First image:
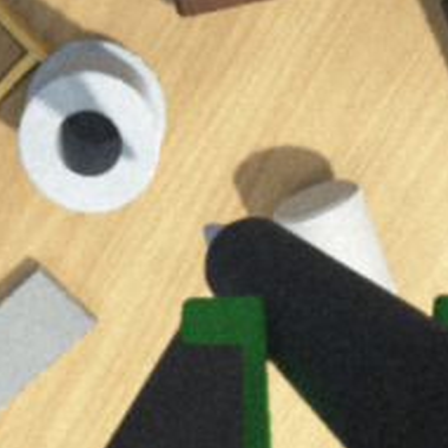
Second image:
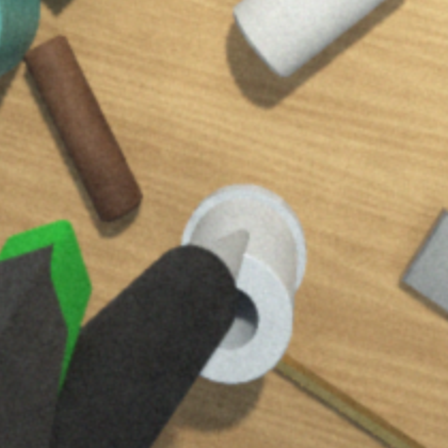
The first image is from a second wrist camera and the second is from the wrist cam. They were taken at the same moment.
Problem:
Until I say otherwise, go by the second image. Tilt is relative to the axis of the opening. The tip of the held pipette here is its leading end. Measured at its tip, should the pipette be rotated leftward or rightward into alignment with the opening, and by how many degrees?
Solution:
Leftward, 10°
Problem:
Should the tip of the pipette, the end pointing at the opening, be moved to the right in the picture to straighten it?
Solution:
No
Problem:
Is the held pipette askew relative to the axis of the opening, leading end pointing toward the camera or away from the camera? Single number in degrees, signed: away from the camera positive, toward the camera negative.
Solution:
+3
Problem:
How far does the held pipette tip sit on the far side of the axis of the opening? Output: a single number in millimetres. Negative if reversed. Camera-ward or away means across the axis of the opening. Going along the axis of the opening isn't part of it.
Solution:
-24.3
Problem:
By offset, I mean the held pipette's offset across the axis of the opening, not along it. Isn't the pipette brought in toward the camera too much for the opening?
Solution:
Yes
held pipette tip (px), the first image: [209, 229]
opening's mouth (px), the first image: [88, 144]
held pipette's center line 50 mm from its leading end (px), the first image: [284, 293]
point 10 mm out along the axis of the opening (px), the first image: [86, 155]
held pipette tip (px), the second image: [243, 235]
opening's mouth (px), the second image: [228, 317]
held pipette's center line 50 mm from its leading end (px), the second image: [150, 343]
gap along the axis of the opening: 19.1 mm
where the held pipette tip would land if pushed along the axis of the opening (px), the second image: [252, 200]
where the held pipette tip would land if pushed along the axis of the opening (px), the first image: [202, 201]
